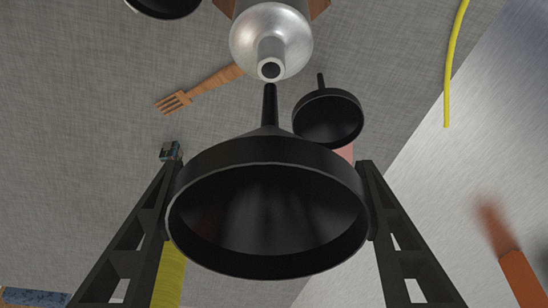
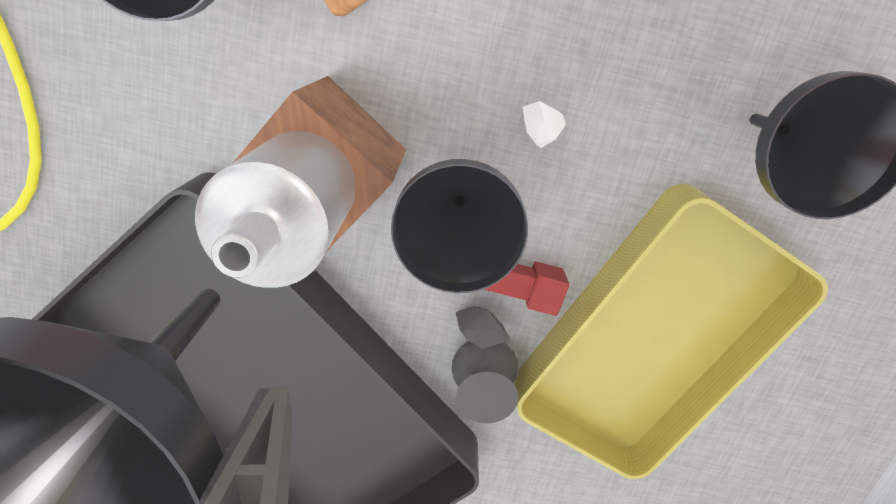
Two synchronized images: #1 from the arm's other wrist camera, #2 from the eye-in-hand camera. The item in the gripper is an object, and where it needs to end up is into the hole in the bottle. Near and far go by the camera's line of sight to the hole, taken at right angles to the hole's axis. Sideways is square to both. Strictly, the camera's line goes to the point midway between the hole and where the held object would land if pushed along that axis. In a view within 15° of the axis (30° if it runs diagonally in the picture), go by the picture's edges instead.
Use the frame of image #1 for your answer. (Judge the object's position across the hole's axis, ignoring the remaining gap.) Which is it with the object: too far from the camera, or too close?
Too close to the camera, 3.8 mm.

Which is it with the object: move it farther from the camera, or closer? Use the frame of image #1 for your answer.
Move it farther from the camera, 3.8 mm.
